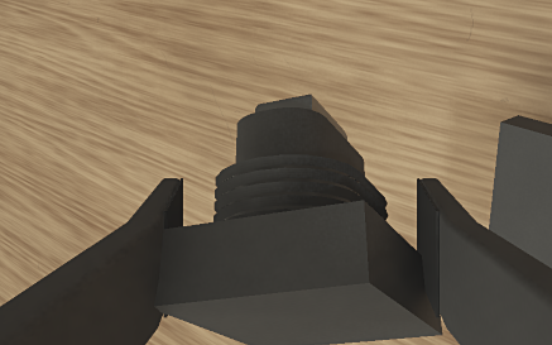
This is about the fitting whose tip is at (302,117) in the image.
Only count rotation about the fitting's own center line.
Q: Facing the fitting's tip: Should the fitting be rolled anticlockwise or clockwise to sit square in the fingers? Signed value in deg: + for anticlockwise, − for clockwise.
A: 23
